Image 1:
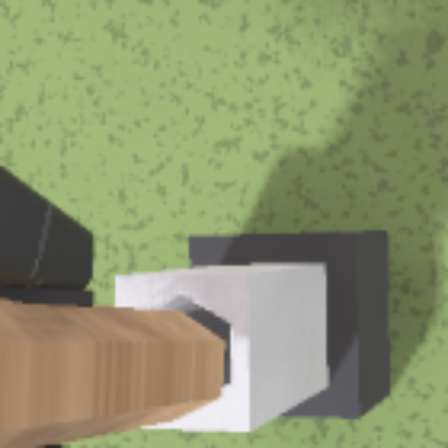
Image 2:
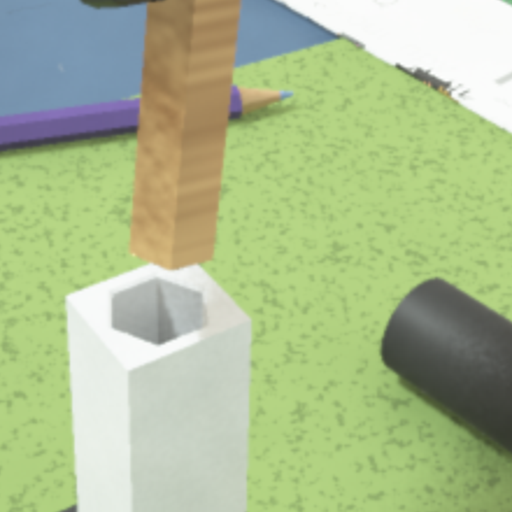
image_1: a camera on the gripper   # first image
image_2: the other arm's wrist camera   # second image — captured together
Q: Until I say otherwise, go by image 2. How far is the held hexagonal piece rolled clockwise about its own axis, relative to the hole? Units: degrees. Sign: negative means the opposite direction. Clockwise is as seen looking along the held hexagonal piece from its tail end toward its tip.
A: +2.9

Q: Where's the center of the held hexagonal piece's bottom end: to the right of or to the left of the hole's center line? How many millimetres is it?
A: Right, 2 mm

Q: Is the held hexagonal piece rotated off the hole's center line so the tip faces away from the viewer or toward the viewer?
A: Toward

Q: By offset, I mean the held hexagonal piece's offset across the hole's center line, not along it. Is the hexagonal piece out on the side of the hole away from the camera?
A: No

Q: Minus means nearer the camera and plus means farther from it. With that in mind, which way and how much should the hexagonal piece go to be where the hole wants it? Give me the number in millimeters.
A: +3 mm

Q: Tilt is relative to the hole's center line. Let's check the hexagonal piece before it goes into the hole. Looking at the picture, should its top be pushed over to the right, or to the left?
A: Left

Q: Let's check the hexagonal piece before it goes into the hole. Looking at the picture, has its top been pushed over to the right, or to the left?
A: Right
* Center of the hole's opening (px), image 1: (181, 352)
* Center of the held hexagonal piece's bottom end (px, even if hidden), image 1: (179, 366)
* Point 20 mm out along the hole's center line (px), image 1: (110, 373)
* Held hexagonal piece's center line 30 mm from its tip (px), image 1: (55, 374)
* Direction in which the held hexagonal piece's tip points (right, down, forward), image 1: [0.37, 0.03, 0.93]
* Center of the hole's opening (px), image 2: (157, 307)
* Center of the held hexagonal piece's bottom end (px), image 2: (171, 247)
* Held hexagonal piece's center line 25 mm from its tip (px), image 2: (189, 40)
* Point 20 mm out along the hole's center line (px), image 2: (155, 160)
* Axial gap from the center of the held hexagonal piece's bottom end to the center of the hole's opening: 11 mm
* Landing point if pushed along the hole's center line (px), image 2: (171, 325)
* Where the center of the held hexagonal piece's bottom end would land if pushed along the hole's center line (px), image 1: (213, 354)

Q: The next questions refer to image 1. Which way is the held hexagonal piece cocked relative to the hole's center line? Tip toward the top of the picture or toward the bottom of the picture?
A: Down

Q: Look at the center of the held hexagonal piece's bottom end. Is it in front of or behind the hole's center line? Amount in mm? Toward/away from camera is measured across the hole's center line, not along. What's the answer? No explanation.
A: In front, 3 mm

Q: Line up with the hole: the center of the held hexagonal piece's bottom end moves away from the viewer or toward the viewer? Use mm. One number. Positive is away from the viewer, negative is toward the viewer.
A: +3
